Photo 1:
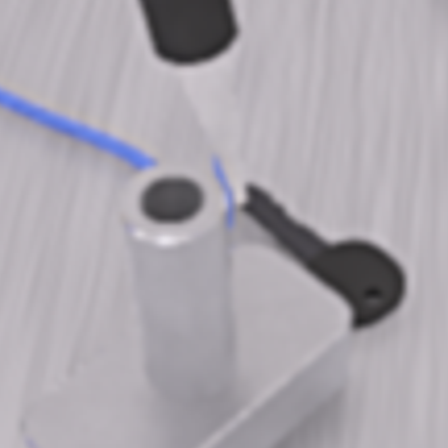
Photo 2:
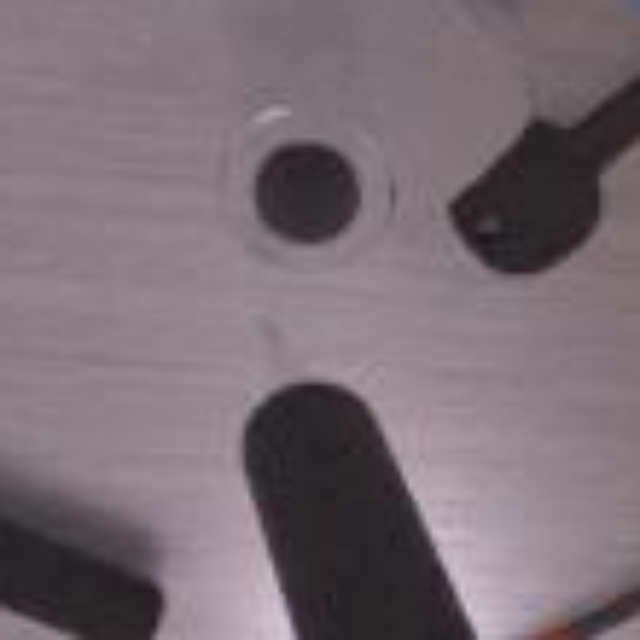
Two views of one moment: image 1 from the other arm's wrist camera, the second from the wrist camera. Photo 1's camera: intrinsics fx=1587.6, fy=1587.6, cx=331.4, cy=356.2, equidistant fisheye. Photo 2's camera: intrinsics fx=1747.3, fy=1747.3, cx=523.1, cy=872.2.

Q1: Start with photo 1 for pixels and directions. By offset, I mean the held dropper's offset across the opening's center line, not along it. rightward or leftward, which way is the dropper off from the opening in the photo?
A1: rightward
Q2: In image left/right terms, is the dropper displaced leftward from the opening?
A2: No
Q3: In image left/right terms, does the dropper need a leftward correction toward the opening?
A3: Yes
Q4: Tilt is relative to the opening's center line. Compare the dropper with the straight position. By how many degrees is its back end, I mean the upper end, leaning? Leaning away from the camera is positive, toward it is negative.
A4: +9°
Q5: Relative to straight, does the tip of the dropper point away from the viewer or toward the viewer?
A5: toward
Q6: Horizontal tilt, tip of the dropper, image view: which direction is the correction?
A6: Left
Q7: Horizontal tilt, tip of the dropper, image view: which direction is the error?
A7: Right
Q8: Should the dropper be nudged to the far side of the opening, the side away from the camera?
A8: Yes
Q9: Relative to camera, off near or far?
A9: Near
